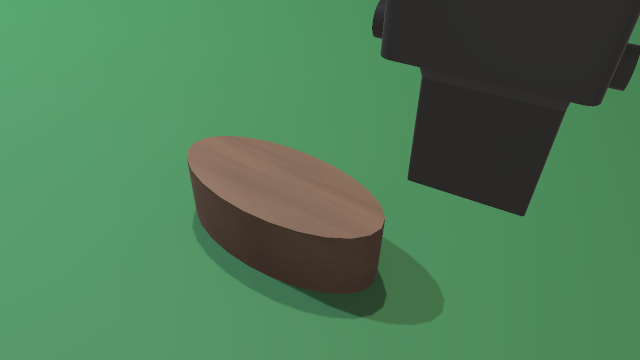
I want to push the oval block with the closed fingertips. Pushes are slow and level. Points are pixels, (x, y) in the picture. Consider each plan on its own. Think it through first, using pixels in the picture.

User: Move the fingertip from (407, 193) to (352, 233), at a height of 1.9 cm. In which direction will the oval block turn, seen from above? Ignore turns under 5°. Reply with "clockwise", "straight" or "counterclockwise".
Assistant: Center of mass: (280, 209)
Looking along the push, its line passes 3.0 cm left of the center of mass.
Pushing on the left turns it clockwise.
Answer: clockwise

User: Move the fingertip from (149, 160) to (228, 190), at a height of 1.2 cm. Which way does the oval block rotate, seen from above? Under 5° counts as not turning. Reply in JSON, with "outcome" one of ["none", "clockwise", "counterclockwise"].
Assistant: Center of mass: (280, 209)
Looking along the push, its line passes 0.1 cm left of the center of mass.
That leaves almost no lever to turn it.
Answer: {"outcome": "none"}

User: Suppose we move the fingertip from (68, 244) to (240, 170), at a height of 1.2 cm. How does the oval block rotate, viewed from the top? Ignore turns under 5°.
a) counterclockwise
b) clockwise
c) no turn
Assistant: Center of mass: (280, 209)
Looking along the push, its line passes 2.9 cm left of the center of mass.
Pushing on the left turns it clockwise.
Answer: b
